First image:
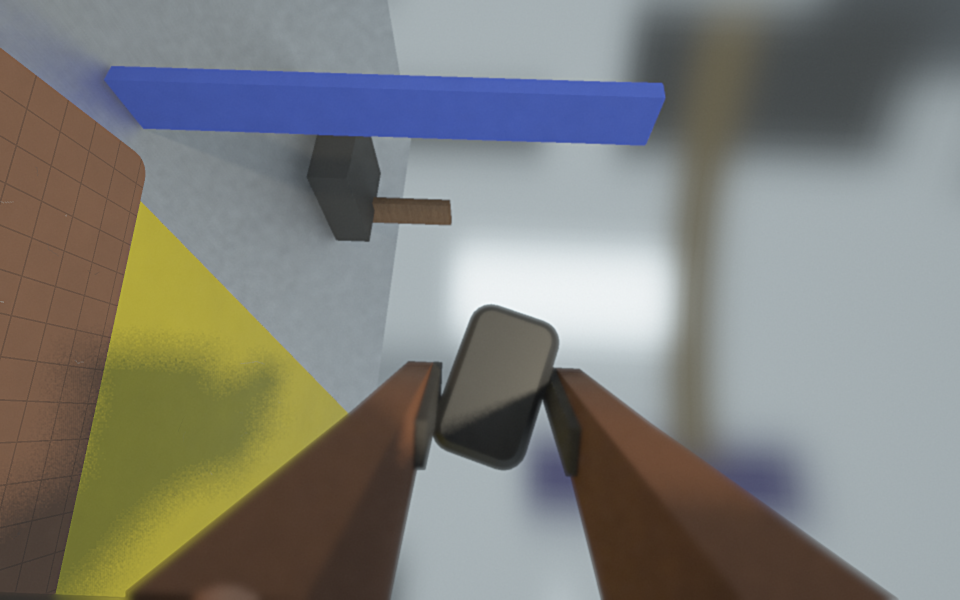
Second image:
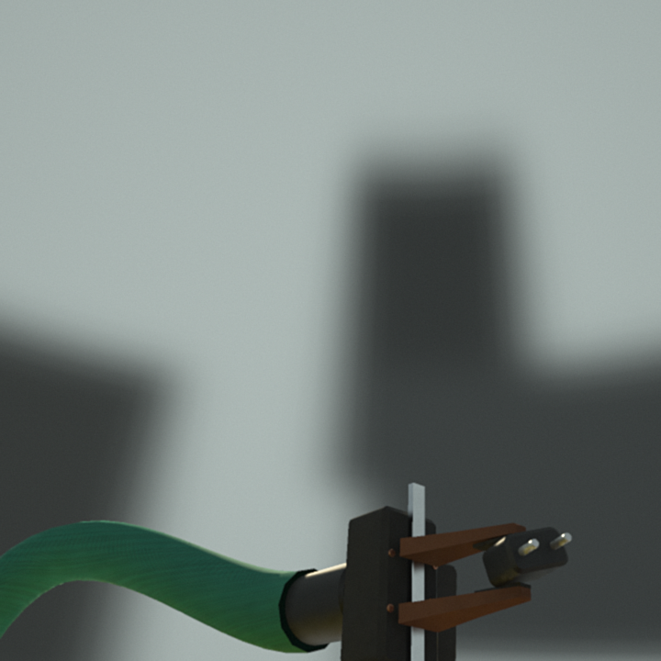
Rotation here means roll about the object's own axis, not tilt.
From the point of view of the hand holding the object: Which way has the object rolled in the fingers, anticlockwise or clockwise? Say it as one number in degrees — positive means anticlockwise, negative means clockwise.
-16.8
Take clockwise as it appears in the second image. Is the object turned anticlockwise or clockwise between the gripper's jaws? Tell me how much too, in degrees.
Anticlockwise, 16.8°
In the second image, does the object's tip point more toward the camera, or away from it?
Toward
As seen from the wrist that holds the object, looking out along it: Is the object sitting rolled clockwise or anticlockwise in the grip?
Clockwise
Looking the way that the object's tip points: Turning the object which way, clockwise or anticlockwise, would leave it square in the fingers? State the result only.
Anticlockwise
